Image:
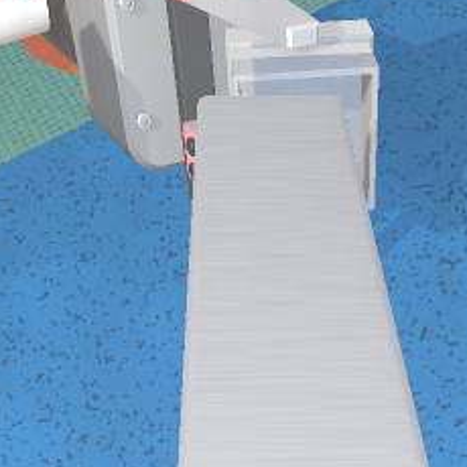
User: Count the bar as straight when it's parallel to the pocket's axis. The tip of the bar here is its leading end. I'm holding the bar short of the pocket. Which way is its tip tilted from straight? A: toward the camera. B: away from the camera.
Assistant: A
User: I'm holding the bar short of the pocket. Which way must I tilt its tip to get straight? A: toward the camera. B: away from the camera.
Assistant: B
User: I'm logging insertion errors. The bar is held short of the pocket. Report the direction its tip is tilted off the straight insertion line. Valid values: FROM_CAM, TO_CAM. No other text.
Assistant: TO_CAM
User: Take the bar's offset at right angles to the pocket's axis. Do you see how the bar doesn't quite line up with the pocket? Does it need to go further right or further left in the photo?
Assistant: It needs to go further right.
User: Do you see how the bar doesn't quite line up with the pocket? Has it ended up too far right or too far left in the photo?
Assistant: It's ended up too far left.
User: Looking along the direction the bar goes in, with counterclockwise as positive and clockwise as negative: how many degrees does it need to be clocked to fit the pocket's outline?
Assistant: 3°
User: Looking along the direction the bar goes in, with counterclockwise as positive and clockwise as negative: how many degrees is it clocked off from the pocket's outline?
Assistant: -3°
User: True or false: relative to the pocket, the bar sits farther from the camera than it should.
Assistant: False
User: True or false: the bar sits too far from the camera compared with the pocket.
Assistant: False
